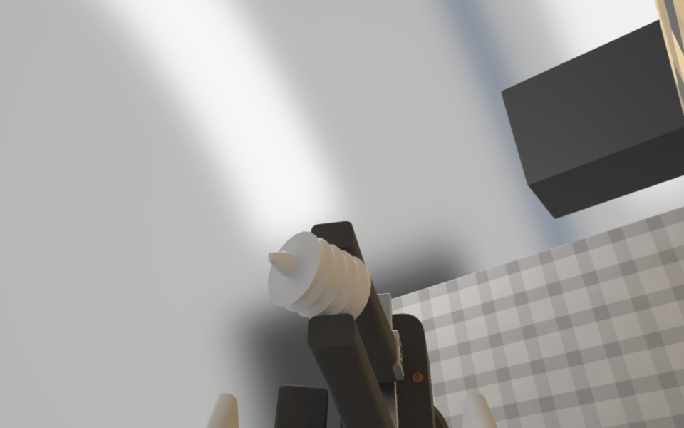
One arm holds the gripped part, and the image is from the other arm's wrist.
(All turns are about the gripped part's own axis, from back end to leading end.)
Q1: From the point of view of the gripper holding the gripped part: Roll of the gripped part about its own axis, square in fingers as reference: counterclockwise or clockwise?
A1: Clockwise

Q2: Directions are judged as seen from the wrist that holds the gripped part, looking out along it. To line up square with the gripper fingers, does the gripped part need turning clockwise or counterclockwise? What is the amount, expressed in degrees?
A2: 17 degrees counterclockwise

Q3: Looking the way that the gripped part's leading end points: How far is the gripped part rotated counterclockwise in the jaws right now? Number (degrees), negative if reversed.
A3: -17
